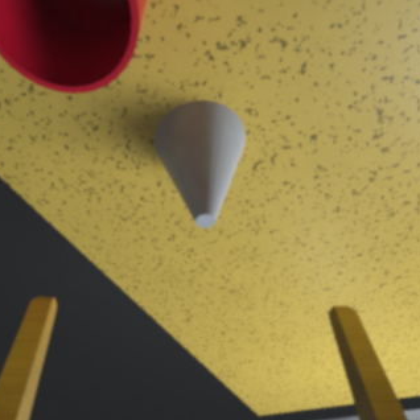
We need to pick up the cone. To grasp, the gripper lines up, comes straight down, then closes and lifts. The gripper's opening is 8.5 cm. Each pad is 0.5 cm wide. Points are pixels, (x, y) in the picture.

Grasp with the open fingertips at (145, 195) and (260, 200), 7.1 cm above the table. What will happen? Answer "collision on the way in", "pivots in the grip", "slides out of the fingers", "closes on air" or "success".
success
